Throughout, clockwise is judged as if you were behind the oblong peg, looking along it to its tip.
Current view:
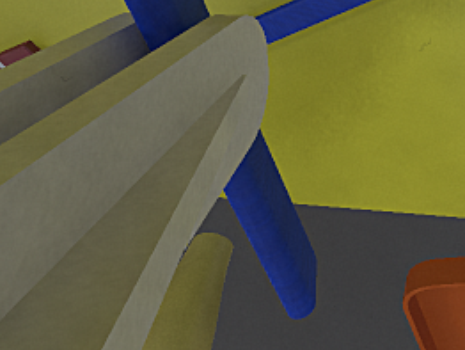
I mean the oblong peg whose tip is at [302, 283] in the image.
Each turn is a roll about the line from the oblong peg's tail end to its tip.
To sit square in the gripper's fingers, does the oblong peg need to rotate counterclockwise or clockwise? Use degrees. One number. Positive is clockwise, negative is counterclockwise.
14
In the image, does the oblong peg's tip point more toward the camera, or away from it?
away
